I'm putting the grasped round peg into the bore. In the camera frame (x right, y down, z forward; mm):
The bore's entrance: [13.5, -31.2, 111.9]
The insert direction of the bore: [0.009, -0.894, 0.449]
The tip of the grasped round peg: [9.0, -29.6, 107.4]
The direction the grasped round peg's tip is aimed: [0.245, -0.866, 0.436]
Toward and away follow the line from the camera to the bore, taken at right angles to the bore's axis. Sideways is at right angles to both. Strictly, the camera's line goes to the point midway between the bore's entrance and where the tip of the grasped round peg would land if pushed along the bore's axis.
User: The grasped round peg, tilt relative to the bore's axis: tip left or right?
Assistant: right

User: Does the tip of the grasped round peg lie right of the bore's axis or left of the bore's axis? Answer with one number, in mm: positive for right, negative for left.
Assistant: -3.9

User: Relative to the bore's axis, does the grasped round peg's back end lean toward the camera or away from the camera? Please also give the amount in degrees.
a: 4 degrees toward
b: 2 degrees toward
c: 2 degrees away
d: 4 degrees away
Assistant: b

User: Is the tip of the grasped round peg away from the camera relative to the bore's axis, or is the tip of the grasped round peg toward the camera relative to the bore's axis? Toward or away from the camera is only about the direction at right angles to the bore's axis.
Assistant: toward
